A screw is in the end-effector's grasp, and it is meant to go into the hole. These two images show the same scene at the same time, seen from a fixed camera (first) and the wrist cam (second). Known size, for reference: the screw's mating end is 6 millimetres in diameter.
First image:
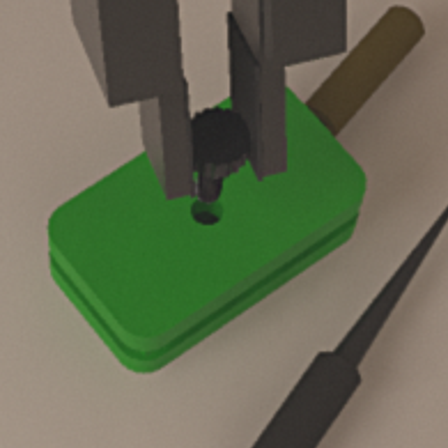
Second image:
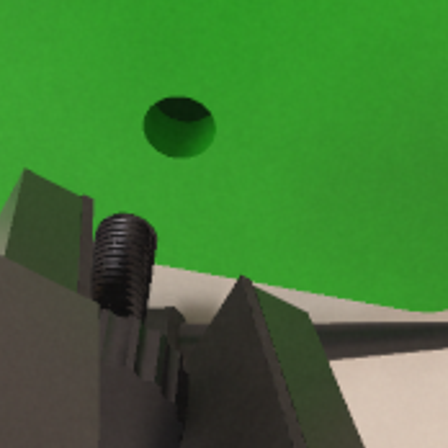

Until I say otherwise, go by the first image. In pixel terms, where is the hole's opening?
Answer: (207, 210)

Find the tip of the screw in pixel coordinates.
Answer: (208, 192)

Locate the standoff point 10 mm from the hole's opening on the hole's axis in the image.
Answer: (209, 189)

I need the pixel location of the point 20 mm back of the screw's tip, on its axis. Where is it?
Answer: (216, 144)

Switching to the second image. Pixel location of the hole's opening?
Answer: (179, 127)

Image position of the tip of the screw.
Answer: (126, 236)

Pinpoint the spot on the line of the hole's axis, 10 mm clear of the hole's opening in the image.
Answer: (168, 182)

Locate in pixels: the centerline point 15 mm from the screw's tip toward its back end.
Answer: (105, 347)

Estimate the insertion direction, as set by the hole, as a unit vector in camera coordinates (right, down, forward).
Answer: [0.17, -0.58, 0.80]

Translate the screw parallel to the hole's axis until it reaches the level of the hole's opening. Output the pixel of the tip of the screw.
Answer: (147, 144)

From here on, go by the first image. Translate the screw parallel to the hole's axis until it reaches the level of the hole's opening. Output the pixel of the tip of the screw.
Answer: (204, 226)

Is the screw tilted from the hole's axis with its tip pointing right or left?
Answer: left

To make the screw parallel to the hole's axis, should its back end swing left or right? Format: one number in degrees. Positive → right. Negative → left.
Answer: -2

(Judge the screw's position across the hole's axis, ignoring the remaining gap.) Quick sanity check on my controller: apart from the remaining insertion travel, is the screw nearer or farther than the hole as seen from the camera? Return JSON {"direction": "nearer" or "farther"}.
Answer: {"direction": "nearer"}

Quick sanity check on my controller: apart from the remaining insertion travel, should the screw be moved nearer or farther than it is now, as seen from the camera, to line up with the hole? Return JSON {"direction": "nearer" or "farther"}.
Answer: {"direction": "farther"}
